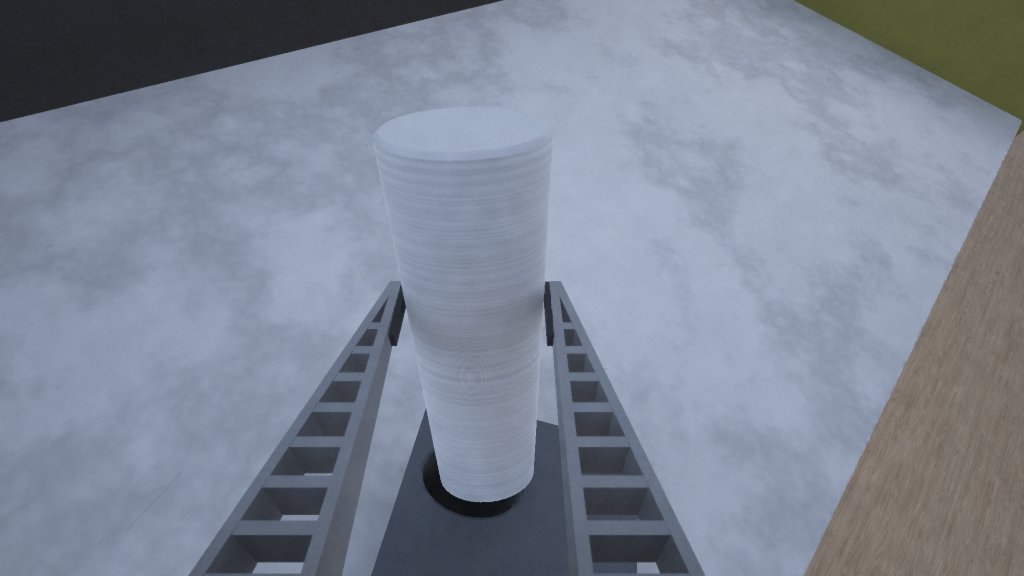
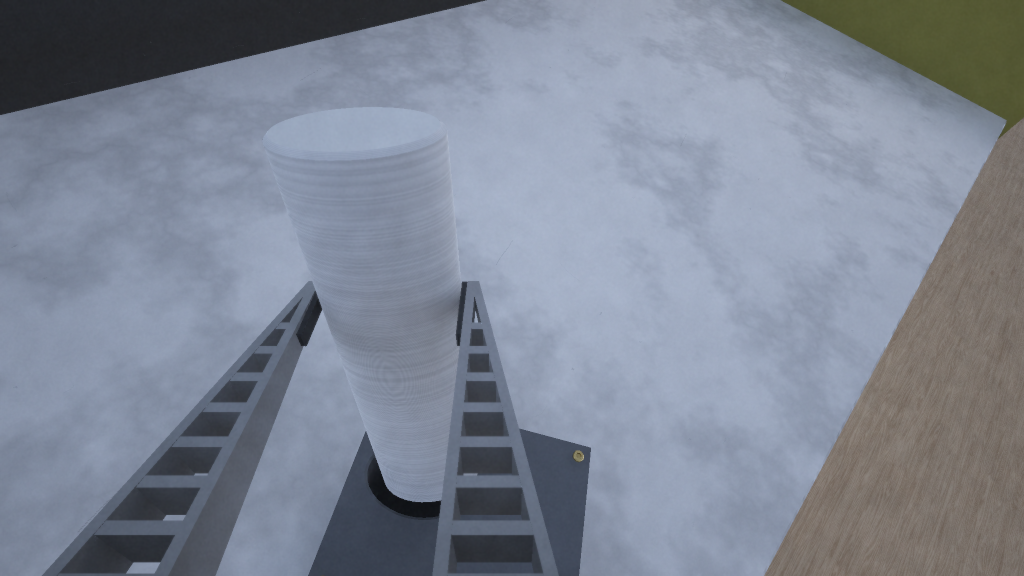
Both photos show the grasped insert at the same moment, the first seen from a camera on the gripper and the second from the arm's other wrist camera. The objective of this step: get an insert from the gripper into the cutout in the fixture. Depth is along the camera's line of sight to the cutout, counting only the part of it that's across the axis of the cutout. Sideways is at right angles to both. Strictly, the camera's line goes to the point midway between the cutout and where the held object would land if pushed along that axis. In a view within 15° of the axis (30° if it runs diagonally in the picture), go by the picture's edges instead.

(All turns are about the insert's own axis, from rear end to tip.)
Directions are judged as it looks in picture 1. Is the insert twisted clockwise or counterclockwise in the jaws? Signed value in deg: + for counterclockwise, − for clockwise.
5

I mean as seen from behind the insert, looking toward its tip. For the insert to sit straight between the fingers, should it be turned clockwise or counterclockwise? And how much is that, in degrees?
clockwise, 5°
